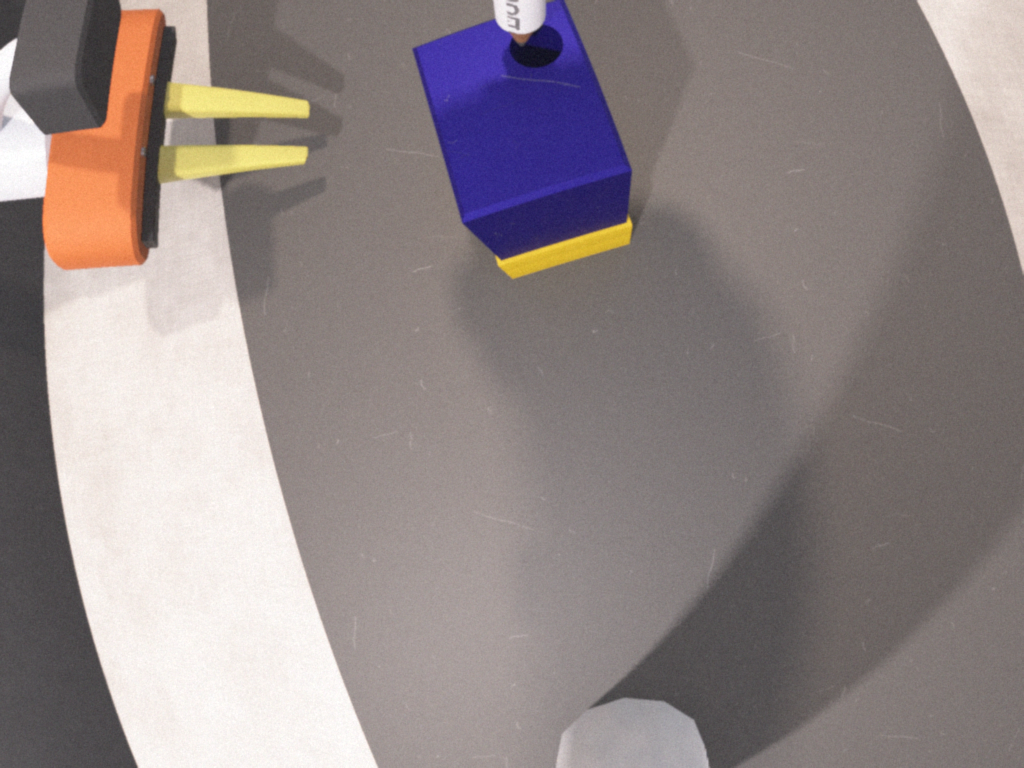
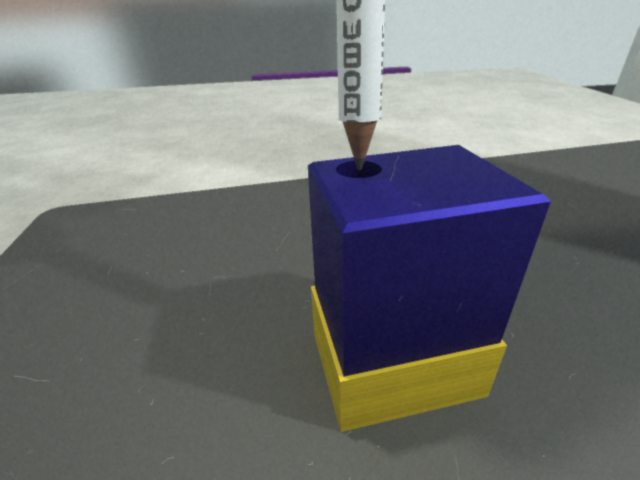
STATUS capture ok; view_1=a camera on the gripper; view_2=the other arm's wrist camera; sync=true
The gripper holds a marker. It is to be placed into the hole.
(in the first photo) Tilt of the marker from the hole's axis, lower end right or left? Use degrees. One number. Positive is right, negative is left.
-7
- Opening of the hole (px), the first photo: (536, 45)
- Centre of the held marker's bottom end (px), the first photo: (521, 44)
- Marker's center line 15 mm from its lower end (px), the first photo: (520, 17)
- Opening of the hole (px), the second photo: (358, 168)
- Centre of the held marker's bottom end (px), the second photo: (359, 169)
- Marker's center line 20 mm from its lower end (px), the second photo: (359, 107)
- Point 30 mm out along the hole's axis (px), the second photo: (360, 77)
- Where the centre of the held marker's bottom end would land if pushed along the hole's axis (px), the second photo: (359, 173)
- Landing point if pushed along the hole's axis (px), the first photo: (522, 46)

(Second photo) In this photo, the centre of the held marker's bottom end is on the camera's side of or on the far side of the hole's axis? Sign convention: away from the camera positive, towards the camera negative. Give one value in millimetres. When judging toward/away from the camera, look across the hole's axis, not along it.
-4
